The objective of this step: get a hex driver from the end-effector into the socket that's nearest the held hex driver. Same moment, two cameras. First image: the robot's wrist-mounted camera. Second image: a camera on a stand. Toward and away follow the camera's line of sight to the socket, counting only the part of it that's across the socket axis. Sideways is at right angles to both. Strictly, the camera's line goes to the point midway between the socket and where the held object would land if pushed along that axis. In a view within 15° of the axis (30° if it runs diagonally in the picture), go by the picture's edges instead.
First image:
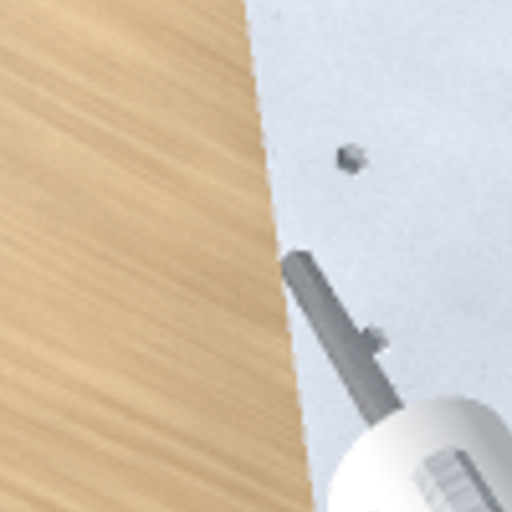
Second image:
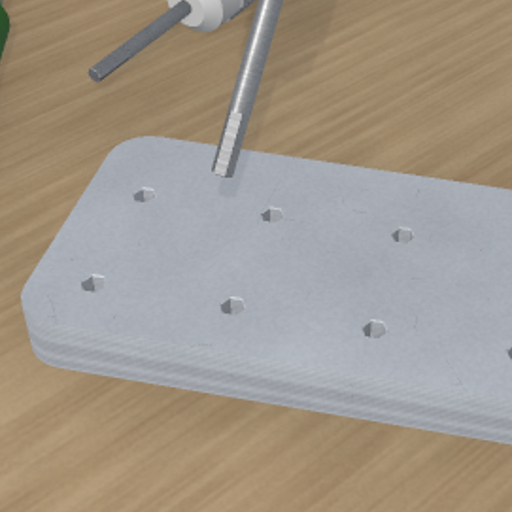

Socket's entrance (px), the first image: (352, 160)
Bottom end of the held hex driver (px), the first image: (295, 262)
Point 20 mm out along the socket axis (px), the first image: (309, 232)
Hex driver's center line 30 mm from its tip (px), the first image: (402, 443)
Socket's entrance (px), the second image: (232, 305)
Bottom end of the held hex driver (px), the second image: (221, 174)
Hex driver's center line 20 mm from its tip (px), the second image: (257, 47)
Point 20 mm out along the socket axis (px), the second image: (224, 214)
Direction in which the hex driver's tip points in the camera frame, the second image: [-0.30, 0.94, 0.16]
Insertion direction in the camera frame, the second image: [-0.06, 0.77, 0.63]
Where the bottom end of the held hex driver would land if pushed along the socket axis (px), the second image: (232, 303)
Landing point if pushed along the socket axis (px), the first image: (356, 158)
